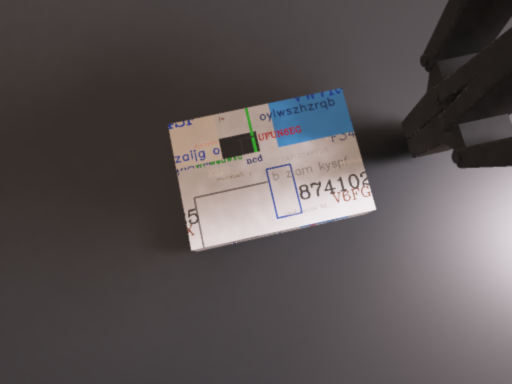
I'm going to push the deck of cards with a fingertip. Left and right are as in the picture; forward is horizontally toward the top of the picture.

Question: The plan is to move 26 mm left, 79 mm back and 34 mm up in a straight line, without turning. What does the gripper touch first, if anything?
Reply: Nothing
